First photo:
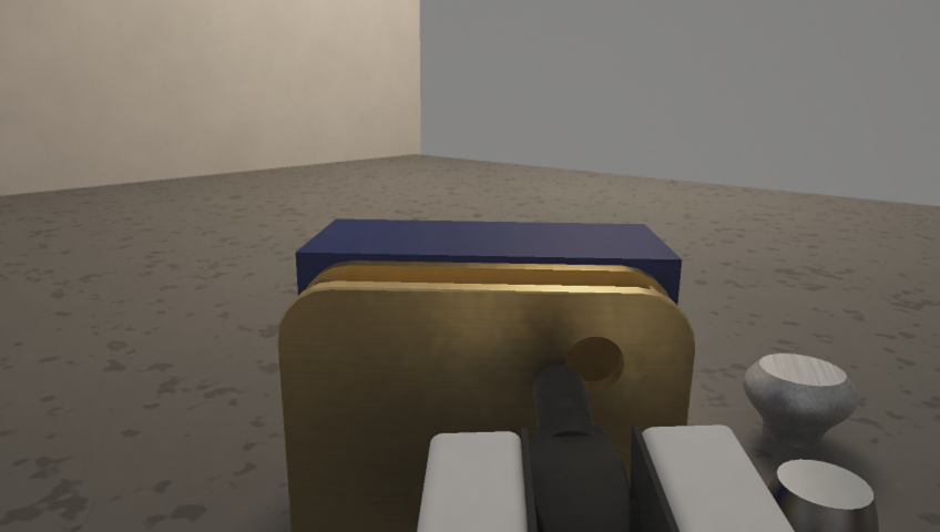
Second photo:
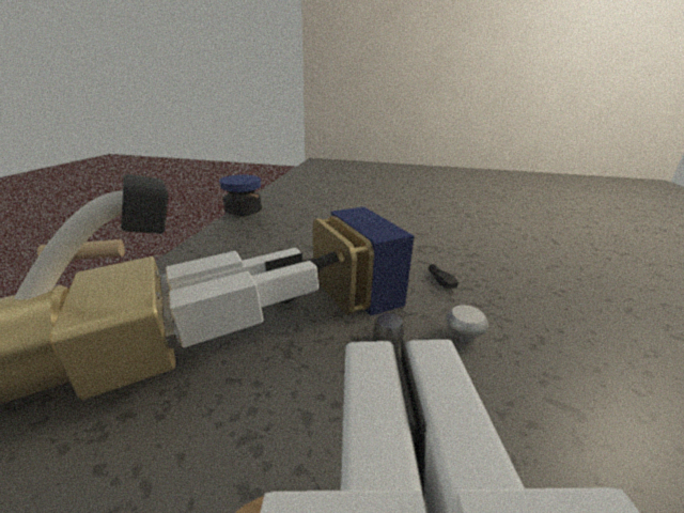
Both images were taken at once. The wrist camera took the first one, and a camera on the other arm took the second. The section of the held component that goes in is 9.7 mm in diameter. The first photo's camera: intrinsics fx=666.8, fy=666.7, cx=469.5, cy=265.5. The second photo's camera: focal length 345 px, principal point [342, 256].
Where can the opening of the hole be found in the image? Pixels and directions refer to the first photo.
[594, 364]
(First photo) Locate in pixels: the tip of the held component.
[558, 386]
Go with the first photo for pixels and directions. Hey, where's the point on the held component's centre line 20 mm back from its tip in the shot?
[571, 460]
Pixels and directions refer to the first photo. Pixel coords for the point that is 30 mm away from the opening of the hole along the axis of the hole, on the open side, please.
[623, 447]
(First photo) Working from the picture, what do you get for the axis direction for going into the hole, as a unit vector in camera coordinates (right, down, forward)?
[0.04, -0.26, 0.96]
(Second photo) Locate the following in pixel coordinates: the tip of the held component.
[335, 256]
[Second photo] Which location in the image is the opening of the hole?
[341, 255]
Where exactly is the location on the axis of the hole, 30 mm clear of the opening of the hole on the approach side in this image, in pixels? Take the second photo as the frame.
[306, 262]
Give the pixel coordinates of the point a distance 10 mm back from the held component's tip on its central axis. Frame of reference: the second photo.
[324, 261]
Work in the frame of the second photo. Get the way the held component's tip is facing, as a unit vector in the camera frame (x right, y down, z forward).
[0.87, -0.36, 0.34]
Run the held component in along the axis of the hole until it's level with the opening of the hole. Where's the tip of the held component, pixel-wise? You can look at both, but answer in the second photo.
[337, 256]
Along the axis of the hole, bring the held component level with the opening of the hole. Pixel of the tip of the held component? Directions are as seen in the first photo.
[557, 382]
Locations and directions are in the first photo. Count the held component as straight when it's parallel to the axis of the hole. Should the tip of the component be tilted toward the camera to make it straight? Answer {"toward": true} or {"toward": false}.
{"toward": false}
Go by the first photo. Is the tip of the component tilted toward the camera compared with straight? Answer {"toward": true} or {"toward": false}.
{"toward": true}
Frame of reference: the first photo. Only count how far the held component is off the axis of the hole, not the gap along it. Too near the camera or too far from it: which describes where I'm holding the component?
Too far from it.
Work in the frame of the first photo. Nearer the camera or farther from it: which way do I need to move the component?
Nearer the camera.
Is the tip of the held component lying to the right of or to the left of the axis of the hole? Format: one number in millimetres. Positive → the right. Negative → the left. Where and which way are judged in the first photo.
-7.6
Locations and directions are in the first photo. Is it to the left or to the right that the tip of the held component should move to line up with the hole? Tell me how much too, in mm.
7.6 mm right
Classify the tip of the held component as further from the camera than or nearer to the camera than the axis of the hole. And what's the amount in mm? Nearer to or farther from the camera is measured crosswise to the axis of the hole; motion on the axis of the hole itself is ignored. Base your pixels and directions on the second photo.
7.8 mm further
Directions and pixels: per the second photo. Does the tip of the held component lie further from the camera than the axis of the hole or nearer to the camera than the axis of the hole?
further
